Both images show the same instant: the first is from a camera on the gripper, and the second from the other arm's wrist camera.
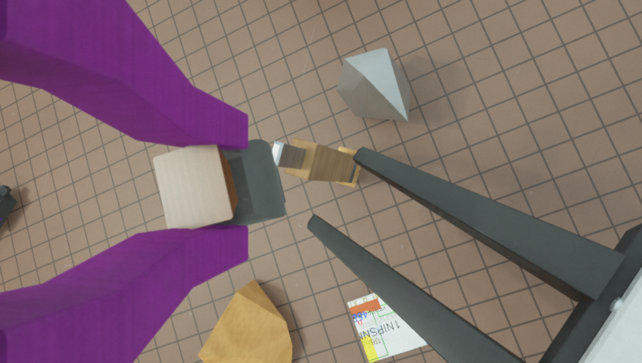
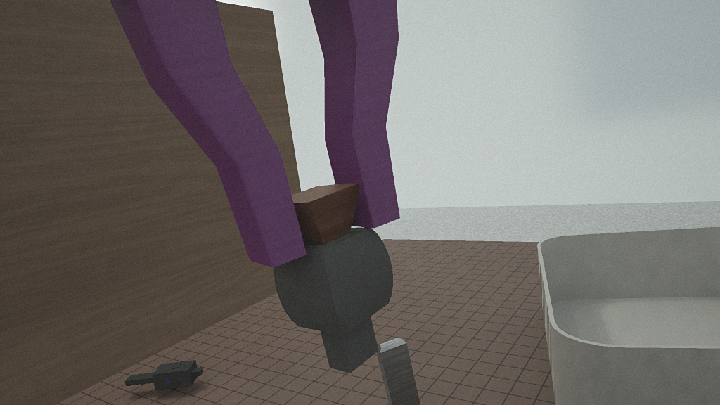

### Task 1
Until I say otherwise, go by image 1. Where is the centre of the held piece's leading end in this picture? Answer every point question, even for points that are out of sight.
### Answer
[271, 187]
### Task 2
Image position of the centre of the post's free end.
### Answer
[274, 153]
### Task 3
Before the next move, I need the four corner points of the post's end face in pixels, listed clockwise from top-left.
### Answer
[274, 143], [279, 145], [274, 162], [269, 161]
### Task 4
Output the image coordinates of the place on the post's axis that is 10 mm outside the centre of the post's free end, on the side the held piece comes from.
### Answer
[263, 151]
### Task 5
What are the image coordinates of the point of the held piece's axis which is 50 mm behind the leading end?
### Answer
[193, 187]
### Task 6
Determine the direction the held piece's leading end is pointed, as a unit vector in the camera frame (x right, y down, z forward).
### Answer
[0.30, 0.00, 0.95]
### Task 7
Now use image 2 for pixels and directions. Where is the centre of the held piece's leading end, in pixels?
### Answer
[354, 359]
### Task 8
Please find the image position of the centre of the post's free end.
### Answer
[390, 342]
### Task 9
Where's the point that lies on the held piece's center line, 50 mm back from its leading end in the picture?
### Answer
[314, 196]
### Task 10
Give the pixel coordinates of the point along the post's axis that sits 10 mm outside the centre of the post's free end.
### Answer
[383, 312]
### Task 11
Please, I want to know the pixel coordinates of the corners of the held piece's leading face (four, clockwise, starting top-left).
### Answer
[328, 368], [358, 346], [379, 350], [350, 374]
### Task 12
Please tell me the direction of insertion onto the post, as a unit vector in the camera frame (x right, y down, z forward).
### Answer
[0.22, 0.96, 0.17]
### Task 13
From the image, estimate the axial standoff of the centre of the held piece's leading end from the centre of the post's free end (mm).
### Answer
0.2 mm
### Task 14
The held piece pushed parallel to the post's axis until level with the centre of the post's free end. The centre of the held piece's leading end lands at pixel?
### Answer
[354, 359]
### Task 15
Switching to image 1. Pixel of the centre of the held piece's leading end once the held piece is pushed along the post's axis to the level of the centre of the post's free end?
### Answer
[271, 187]
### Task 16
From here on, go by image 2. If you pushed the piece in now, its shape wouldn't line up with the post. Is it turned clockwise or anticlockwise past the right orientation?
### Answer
It's turned anticlockwise past it.
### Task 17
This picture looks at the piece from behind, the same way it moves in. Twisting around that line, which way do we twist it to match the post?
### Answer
Clockwise.
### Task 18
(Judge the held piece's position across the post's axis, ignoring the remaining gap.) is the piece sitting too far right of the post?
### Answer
no
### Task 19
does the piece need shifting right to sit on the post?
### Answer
yes
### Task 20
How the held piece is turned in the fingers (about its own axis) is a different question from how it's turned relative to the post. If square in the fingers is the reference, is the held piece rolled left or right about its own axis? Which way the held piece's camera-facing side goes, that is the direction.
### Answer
right
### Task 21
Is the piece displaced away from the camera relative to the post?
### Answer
No
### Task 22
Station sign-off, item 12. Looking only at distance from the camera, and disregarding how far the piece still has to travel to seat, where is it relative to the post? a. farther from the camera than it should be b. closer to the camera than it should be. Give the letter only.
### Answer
b
